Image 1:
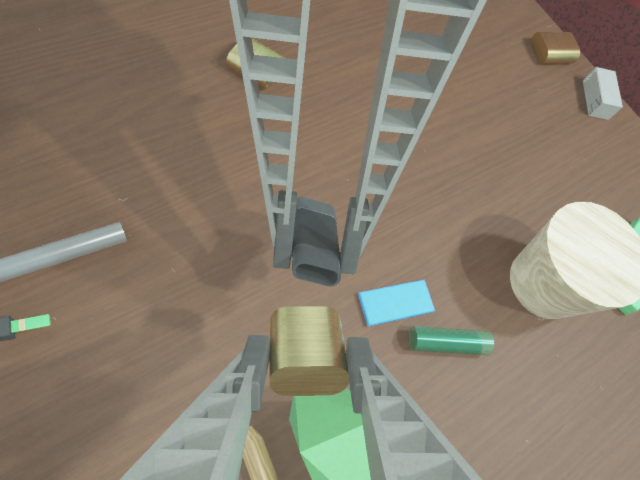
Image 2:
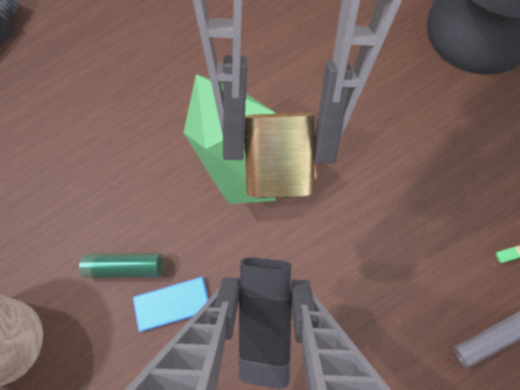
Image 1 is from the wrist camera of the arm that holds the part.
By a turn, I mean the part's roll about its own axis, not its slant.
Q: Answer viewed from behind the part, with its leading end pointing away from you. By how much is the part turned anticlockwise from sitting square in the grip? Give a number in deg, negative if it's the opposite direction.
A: -1.7
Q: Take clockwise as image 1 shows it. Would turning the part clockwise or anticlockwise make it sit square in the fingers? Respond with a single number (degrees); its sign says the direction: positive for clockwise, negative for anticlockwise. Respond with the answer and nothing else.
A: -1.7
